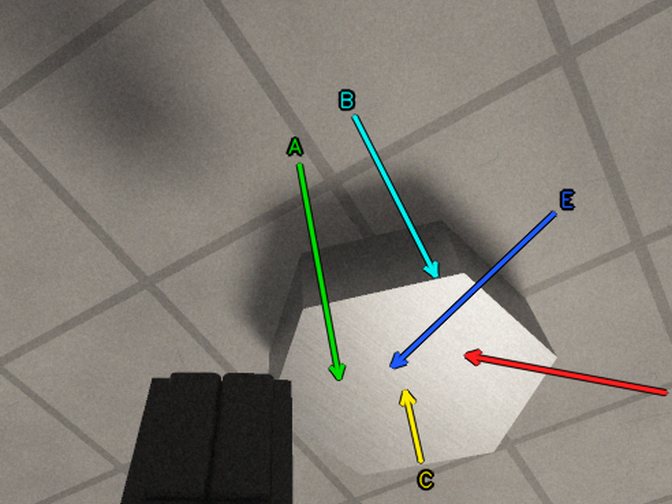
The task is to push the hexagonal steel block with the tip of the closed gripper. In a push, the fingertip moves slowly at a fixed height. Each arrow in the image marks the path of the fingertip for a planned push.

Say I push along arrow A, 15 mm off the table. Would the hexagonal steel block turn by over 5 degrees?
Yes
